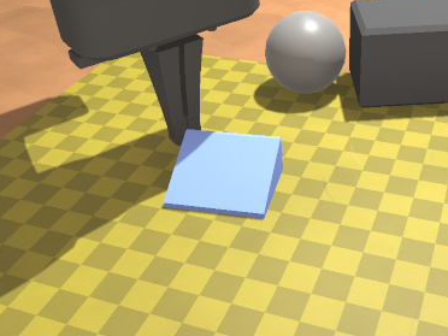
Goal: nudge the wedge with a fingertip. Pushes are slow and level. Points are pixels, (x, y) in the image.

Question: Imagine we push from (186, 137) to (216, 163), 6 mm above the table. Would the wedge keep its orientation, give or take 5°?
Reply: No.
